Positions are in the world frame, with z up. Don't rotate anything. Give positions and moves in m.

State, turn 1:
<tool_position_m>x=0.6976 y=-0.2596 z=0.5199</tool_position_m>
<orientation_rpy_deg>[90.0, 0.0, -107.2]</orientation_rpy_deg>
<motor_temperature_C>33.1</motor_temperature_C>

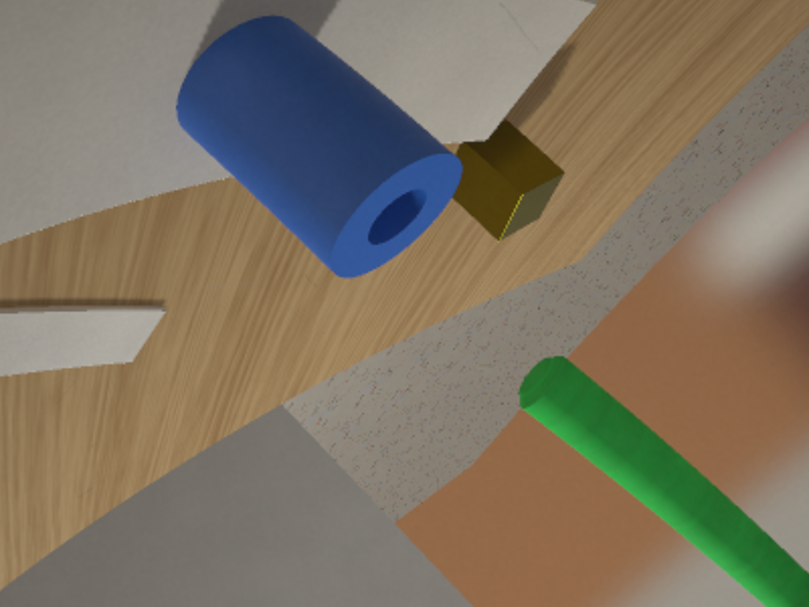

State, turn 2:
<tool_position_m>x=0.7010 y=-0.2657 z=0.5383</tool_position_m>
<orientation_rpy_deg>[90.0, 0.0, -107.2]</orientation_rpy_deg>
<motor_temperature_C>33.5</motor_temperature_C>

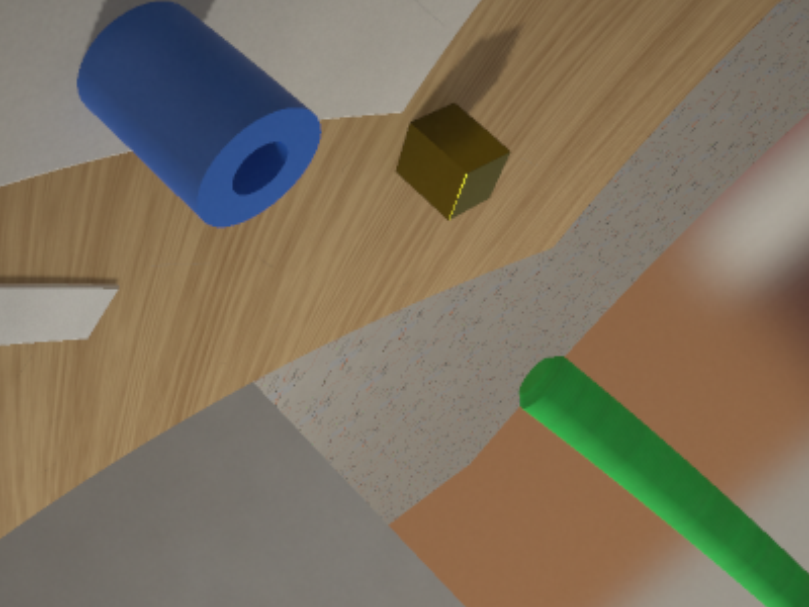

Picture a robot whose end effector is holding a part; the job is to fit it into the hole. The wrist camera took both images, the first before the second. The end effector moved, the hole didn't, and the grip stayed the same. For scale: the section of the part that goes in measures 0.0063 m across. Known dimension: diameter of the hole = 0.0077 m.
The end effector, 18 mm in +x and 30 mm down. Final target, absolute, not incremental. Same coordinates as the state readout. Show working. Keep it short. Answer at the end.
Now at x=0.7010 y=-0.2657 z=0.5383
Move by x=0.0180 y=0.0000 z=-0.0300
x: 0.7010 + 0.0180 = 0.7190
y: -0.2657 + 0.0000 = -0.2657
z: 0.5383 - 0.0300 = 0.5083
Final answer: x=0.7190 y=-0.2657 z=0.5083
